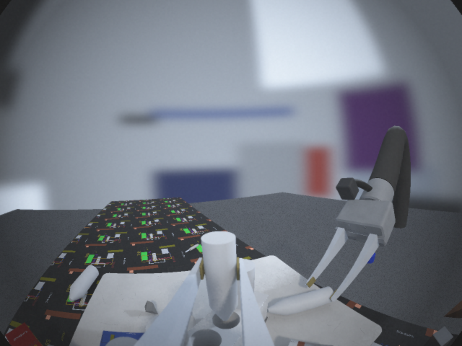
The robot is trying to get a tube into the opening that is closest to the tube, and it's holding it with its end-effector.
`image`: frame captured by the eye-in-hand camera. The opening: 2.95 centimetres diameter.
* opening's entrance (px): [226, 319]
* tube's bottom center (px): [225, 318]
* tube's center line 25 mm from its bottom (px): [223, 303]
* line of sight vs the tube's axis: 40°
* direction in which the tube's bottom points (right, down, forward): [0.04, 1.00, 0.03]
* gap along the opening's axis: 2.0 mm
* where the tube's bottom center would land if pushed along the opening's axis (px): [225, 319]
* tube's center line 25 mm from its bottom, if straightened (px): [224, 303]

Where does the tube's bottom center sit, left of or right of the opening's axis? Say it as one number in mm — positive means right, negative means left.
-1.0

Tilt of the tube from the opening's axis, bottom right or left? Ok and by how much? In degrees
right, 1°

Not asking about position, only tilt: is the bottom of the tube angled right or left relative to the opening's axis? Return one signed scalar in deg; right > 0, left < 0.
1

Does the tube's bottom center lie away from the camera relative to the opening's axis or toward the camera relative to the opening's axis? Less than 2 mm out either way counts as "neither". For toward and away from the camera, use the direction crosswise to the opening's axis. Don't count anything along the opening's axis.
neither
